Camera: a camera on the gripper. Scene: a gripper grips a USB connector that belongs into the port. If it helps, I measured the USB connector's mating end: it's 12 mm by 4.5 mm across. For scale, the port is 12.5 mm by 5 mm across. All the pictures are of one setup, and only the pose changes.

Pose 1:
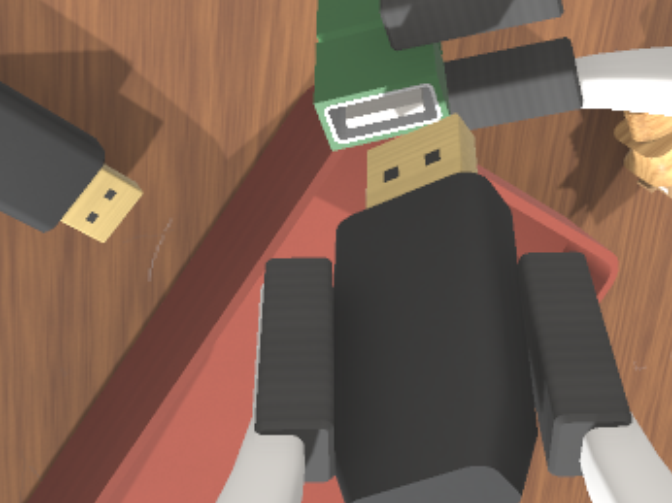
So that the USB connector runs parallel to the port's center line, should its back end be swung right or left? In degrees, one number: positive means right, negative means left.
2.0

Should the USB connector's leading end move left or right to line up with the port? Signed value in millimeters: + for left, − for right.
4.1

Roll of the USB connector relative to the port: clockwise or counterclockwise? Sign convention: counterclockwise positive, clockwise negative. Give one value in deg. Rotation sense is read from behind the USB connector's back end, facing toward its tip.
15.1

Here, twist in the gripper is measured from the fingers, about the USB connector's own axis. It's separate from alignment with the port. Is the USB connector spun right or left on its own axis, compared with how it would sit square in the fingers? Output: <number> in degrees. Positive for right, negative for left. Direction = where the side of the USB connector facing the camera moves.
-31.1

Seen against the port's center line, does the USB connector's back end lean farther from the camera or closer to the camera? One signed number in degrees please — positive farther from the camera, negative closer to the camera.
4.9

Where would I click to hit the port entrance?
[383, 113]

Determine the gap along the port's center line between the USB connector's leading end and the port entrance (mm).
5.0 mm

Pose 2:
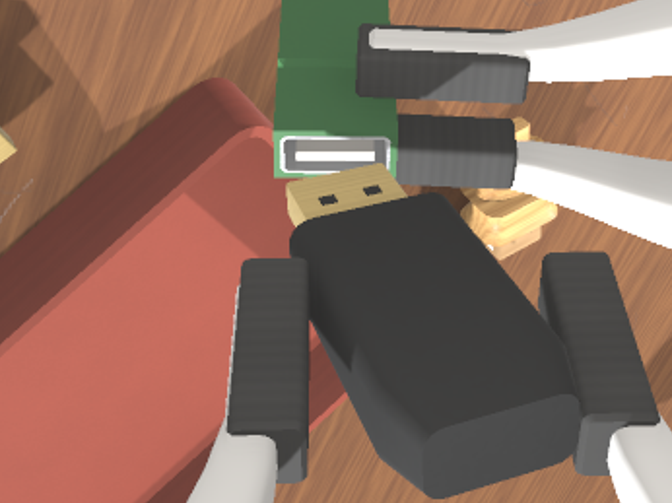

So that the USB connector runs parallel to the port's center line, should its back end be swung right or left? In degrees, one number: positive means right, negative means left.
-18.1

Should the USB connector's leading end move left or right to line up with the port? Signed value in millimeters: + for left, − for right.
0.0

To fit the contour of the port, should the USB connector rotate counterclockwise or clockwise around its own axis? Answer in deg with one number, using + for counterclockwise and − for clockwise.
-1.7

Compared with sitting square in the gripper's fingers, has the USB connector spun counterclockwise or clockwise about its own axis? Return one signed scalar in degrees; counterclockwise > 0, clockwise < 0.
1.8

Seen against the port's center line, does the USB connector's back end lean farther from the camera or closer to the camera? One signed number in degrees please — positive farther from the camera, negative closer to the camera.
-11.6

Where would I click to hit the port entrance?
[335, 155]

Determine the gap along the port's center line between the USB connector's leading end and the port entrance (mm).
5.9 mm

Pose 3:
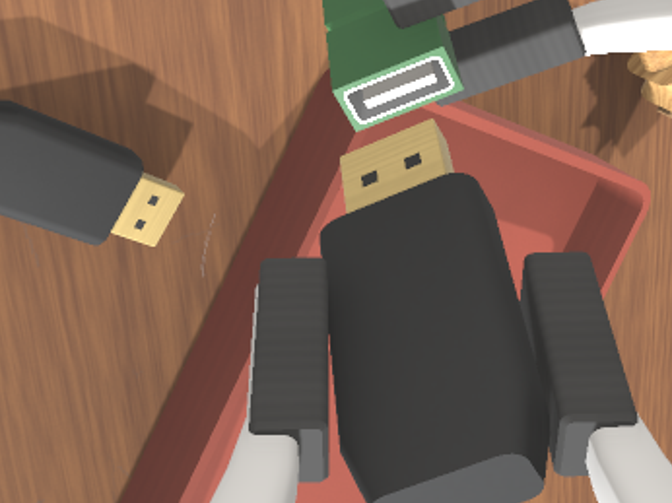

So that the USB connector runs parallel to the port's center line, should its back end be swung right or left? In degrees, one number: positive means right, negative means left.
-0.5

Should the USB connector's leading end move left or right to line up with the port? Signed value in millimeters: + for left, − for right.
-1.9

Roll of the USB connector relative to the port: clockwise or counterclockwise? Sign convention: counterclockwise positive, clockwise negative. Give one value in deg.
1.6

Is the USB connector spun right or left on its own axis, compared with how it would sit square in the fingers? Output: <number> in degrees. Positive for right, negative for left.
-24.9

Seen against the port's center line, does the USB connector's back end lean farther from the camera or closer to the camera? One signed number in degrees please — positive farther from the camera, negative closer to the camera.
1.5

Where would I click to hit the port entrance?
[398, 90]

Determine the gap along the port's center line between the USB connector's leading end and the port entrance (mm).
12.7 mm

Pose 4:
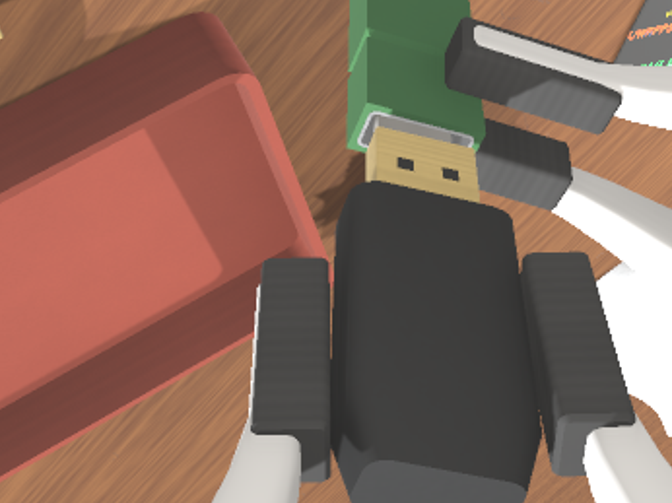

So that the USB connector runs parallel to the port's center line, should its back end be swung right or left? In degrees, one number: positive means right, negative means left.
0.1

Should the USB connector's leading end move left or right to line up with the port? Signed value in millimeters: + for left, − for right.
0.5

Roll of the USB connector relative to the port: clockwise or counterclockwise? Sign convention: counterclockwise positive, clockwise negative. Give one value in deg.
2.3

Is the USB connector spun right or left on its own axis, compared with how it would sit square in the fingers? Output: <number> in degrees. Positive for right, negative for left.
16.5

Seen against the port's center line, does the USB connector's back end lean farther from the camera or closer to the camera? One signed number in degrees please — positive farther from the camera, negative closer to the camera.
-1.2

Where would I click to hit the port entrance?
[415, 140]

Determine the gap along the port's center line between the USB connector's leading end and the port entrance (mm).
3.3 mm

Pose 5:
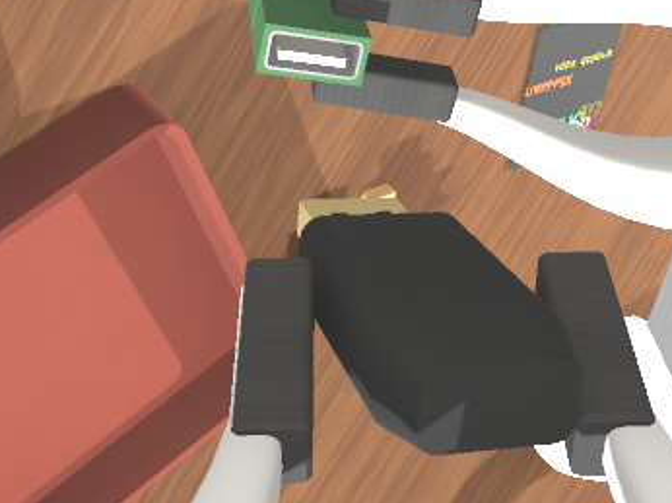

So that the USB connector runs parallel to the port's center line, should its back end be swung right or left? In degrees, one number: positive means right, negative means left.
-11.5

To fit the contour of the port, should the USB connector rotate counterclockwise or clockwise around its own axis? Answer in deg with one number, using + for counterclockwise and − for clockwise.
-4.8

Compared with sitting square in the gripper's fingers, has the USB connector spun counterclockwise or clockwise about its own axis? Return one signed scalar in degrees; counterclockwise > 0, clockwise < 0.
-5.6

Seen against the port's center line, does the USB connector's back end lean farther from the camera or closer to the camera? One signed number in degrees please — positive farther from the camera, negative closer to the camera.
-9.2

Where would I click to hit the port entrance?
[314, 55]

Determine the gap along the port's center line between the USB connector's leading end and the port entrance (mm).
29.4 mm
